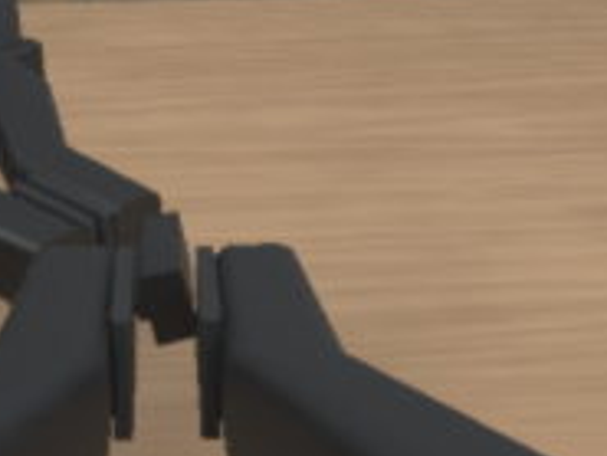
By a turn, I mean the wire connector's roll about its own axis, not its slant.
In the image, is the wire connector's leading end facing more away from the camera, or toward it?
away
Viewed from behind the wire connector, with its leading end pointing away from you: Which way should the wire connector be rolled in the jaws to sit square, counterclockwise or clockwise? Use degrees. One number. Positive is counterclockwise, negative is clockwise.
-13.8
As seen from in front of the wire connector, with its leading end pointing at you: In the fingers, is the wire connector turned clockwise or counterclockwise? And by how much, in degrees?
clockwise, 13.8°
